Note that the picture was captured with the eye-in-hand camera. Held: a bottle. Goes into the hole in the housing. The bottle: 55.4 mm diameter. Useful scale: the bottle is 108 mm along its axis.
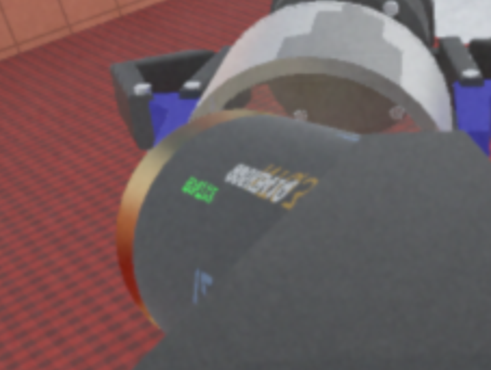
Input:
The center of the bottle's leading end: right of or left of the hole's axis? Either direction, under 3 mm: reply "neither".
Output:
left

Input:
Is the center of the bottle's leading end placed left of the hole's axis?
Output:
yes

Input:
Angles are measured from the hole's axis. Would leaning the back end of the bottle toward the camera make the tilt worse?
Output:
Yes

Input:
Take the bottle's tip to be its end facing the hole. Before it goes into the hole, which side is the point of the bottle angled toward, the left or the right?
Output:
It's angled toward the left.

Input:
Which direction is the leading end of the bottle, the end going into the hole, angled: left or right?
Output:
left

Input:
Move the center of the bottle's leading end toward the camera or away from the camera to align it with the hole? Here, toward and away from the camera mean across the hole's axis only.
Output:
toward

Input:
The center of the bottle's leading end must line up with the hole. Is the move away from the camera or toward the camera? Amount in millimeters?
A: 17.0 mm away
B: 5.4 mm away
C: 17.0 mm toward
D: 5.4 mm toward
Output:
D
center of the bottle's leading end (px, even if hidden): [236, 230]
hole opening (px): [315, 194]
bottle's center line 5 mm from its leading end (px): [244, 234]
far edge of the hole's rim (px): [283, 296]
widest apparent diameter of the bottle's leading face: 225 px
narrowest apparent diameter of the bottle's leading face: 206 px
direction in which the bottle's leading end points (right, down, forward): [-0.54, -0.21, 0.82]
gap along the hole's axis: 18.7 mm
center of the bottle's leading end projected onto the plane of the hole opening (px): [248, 195]
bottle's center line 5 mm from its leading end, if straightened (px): [232, 240]
